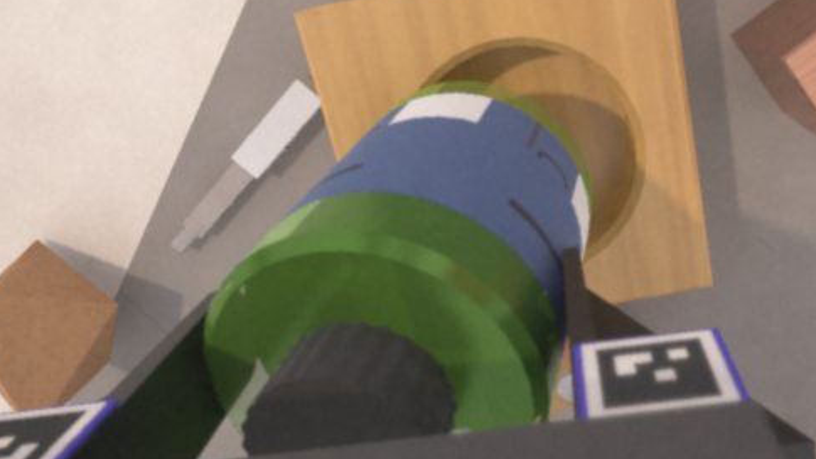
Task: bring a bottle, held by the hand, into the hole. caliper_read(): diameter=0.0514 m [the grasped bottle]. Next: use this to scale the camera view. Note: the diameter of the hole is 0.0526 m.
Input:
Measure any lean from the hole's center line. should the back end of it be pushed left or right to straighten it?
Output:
right
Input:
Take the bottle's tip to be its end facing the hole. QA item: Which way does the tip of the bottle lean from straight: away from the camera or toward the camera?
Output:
The tip leans 9° toward the camera.
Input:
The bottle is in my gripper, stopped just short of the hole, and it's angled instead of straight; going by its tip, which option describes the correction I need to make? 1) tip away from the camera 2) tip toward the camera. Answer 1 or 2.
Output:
1
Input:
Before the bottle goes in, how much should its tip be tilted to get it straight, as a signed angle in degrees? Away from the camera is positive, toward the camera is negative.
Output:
+9°
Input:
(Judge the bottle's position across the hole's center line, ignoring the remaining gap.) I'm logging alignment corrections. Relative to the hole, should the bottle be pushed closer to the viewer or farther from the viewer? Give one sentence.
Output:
It should be pushed closer to the viewer.
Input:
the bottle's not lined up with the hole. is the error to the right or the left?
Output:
to the left
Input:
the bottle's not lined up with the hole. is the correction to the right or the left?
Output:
to the right
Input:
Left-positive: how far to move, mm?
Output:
-9 mm
